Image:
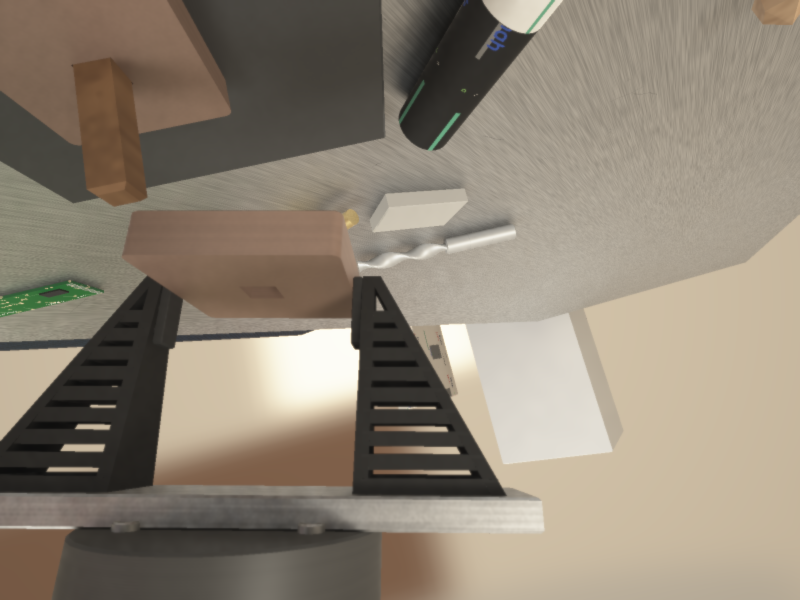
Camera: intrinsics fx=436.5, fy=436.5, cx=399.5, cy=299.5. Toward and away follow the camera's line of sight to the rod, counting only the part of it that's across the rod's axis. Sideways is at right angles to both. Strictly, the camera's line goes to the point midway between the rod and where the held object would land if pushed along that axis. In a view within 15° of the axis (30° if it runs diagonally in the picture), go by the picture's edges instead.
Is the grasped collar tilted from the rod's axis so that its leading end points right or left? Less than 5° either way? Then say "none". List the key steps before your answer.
Leading end at (267, 255)
10 mm back along its center line: (262, 293)
If it were straight, that would be at (274, 293)
The difference has a component of 11.7 px left
At about 4.32 px/mm, that's 11.7 / 4.32 = 2.7 mm
Its tail end leans asin(2.7 / 10) = 16° that way, so its leading end points right
Final answer: right

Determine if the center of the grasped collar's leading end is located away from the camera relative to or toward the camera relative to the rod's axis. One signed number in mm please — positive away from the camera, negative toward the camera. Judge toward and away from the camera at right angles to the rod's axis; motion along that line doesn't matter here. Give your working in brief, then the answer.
Leading end at (267, 255), rod at (119, 198)
Gap along the axis ≈ 13.3 mm
Pushed straight on, it lands at (257, 205)
Its miss has a component of 14.2 px away from the camera
Scale that way ≈ 2.04 px/mm
Offset = 14.2 / 2.04 = 7.0 mm
Final answer: 7.0

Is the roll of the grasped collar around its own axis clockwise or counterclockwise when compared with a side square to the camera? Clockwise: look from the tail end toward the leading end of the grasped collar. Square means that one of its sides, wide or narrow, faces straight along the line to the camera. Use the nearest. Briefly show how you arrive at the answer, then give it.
Across its leading end, its midline runs from (180, 255) to (354, 255)
Square to the camera, that would run from (170, 242) to (352, 266)
So it's rolled about 19° counterclockwise
Final answer: counterclockwise

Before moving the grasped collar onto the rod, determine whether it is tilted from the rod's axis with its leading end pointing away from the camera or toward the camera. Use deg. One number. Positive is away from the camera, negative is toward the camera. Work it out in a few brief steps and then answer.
If it were straight, the grasped collar would be seen about 70° from end-on
It's seen about 67° from end-on
Its tail end leans 70 - 67 = 3° toward the camera, so its leading end points away from the camera
Final answer: 3
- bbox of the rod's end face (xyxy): [96, 189, 140, 206]
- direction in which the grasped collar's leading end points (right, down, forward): [0.01, -0.95, 0.32]
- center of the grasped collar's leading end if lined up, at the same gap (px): (126, 257)
